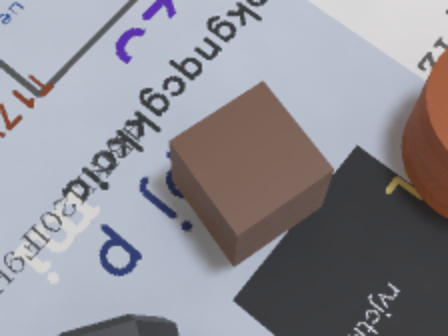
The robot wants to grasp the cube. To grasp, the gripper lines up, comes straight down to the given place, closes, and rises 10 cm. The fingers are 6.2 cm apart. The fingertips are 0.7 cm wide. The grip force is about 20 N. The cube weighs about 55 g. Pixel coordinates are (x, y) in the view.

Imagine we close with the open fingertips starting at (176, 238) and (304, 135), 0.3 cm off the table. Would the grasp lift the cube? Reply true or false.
true
